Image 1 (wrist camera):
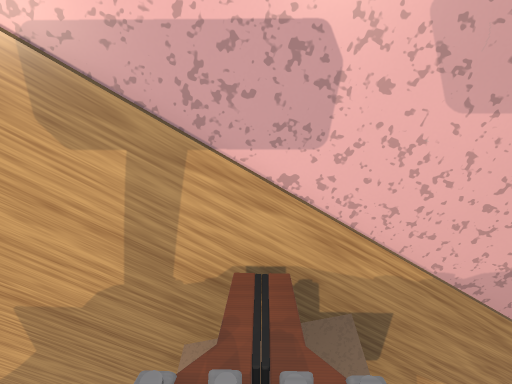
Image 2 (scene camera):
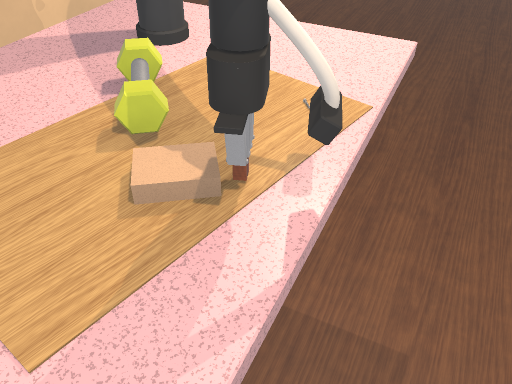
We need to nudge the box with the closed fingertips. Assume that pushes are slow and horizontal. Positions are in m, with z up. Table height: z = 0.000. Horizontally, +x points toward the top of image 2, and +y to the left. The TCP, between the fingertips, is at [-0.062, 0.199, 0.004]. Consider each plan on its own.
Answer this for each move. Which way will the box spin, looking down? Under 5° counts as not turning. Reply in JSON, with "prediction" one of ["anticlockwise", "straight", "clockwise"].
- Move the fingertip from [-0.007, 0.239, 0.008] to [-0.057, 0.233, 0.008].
{"prediction": "clockwise"}
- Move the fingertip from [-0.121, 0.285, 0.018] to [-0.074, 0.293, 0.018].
{"prediction": "clockwise"}
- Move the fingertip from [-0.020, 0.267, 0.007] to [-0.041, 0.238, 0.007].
{"prediction": "clockwise"}
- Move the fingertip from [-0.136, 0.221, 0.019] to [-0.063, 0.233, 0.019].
{"prediction": "anticlockwise"}
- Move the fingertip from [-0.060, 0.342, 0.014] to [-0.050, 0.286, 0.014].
{"prediction": "clockwise"}
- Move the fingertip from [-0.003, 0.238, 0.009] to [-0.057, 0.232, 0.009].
{"prediction": "clockwise"}
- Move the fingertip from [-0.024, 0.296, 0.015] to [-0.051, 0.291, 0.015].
{"prediction": "anticlockwise"}
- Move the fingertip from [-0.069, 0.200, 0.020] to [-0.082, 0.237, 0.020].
{"prediction": "clockwise"}
